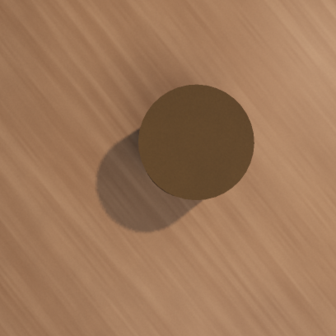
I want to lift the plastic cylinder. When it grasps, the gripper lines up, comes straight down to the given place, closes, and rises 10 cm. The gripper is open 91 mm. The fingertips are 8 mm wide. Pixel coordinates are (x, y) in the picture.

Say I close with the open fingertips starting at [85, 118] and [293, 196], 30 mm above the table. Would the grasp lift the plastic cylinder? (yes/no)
yes
